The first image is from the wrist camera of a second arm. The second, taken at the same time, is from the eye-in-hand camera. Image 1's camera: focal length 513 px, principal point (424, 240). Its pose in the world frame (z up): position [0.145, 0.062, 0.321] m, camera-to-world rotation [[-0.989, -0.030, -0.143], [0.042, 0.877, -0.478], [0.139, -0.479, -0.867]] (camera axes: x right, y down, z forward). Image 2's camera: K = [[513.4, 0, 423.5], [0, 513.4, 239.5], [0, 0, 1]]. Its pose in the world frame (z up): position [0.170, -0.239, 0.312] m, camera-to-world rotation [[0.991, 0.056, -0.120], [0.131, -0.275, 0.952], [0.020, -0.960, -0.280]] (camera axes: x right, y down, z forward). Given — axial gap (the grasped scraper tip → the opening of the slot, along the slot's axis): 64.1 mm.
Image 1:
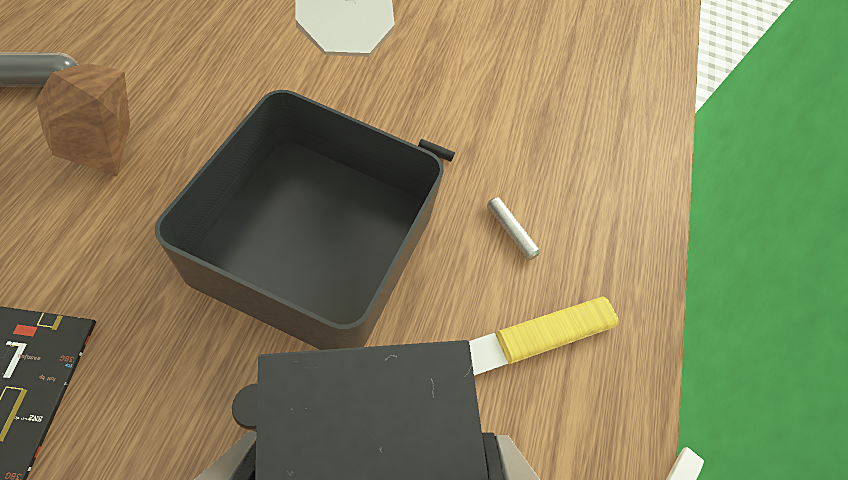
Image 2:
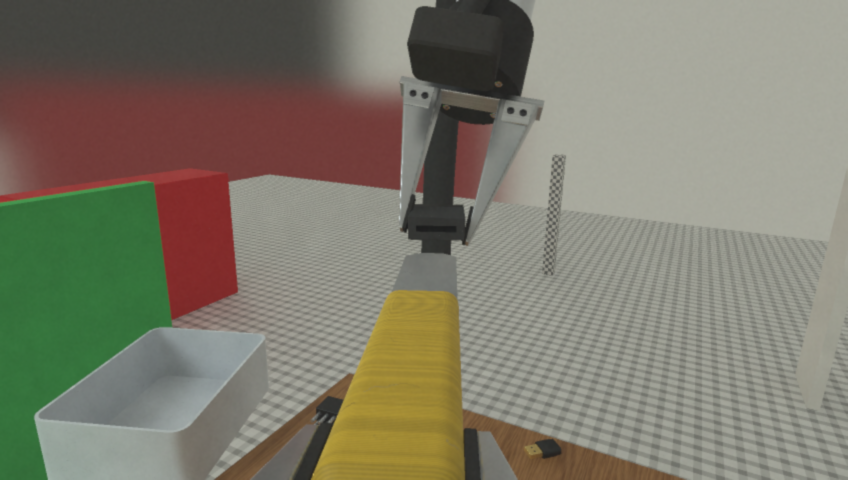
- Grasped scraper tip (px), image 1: (347, 54)
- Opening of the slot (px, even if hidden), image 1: (365, 354)
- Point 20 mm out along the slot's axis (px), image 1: (358, 243)
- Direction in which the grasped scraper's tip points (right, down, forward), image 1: [0.10, 0.92, -0.39]
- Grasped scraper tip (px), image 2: (431, 254)
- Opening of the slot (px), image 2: (436, 228)
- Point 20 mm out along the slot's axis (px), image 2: (435, 235)
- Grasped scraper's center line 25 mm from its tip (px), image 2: (429, 268)
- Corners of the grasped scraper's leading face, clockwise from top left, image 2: (421, 252), (442, 253), (442, 255), (421, 255)
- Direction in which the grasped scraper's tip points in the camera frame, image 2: [0.05, -0.20, 0.98]
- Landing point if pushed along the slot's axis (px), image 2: (436, 228)
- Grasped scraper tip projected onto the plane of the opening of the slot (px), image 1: (365, 354)
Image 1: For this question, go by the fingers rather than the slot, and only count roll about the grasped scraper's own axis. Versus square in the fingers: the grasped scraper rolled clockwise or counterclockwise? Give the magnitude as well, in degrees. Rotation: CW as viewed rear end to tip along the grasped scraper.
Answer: 0 degrees
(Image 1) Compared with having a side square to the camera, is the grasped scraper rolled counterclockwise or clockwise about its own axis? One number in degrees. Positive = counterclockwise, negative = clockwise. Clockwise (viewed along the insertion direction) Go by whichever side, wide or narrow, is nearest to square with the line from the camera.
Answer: 4
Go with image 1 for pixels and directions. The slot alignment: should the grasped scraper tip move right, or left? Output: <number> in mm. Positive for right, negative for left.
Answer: 0.0
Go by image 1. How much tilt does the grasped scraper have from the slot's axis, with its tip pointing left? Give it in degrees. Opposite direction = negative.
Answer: 0
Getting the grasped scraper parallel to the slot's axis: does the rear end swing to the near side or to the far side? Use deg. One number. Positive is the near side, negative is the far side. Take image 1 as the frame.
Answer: 0
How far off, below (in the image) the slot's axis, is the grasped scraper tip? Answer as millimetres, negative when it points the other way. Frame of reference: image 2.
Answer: -0.1
